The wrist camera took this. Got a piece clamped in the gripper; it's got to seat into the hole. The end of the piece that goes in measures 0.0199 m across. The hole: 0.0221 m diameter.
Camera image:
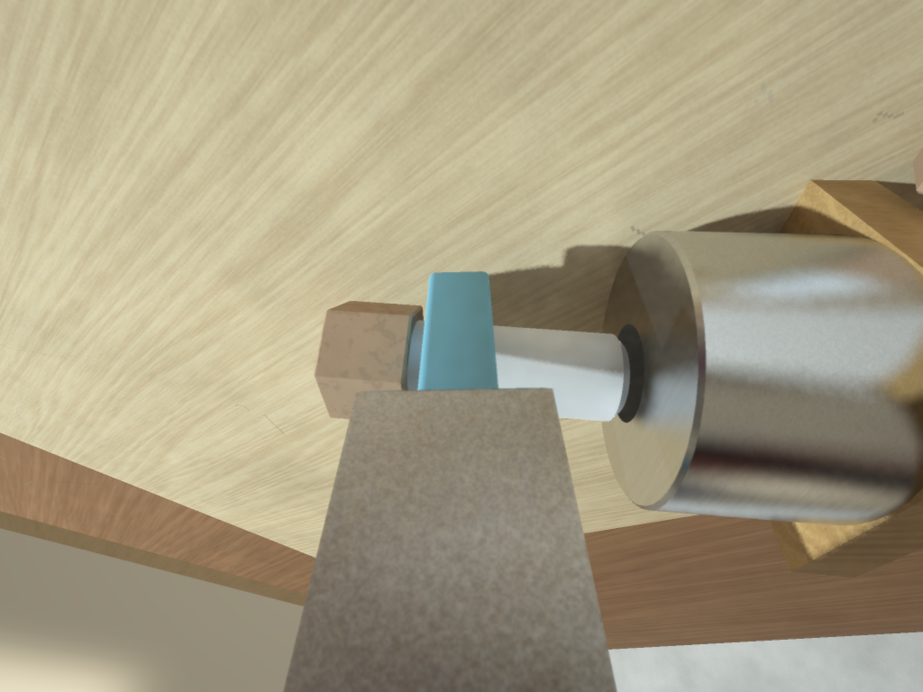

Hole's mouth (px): (625, 372)
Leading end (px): (616, 378)
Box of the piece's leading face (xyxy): [605, 343, 629, 413]
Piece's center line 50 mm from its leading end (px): (400, 361)
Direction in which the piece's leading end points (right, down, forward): [1.00, 0.07, -0.06]
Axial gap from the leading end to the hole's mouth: 1.4 mm
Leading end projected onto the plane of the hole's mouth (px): (623, 378)

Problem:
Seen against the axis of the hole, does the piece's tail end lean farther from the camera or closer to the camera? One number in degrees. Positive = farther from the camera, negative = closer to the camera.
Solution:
-1.8

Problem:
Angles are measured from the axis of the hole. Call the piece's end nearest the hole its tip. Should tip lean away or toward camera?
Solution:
toward

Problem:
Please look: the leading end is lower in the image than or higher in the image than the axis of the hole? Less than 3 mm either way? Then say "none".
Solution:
none

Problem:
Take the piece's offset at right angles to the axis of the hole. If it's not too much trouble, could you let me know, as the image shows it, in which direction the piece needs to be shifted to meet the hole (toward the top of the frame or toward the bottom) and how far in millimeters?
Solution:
Toward the top of the frame, 1.3 mm

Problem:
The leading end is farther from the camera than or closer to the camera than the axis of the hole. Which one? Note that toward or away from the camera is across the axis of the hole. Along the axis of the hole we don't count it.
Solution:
Farther
